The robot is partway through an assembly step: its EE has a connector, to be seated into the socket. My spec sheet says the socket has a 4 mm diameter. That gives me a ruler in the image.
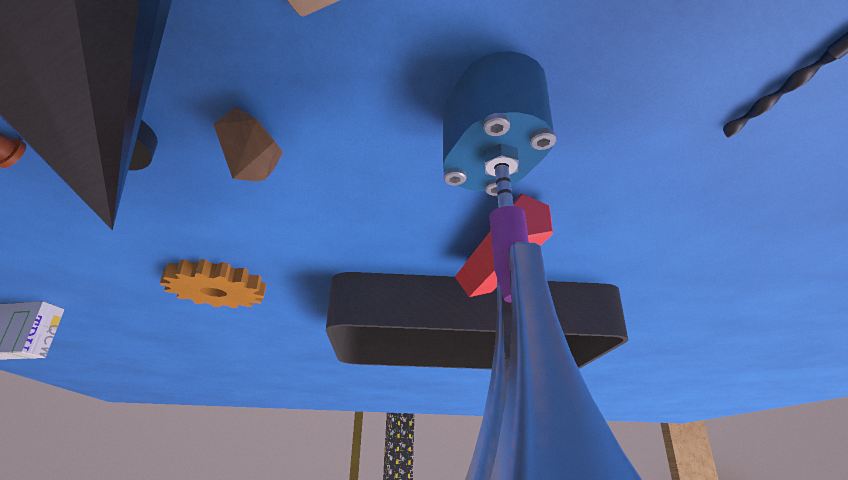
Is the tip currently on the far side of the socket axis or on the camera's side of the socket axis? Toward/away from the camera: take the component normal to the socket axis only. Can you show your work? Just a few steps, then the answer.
Tip at [501, 167], socket at [501, 167]
Gap along the axis ≈ 3.3 mm
Pushed straight in, it lands at [500, 157]
Its miss has a component of 10.1 px towards the camera
Scale that way ≈ 2.32 px/mm
Offset = 10.1 / 2.32 = 4.4 mm
Answer: Camera's side

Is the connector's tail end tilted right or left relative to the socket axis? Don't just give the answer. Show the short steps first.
Tip at [501, 167]
20 mm back along its center line: [509, 237]
If it were straight, that would be at [506, 237]
The difference has a component of 3.2 px right
At about 4.38 px/mm, that's 3.2 / 4.38 = 0.7 mm
Its tail end leans asin(0.7 / 20) = 2° that way, so its tip points left
Answer: Right
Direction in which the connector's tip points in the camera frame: [-0.01, -0.88, 0.47]
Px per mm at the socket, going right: 3.9
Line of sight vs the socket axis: 54°
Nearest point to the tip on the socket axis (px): [502, 177]
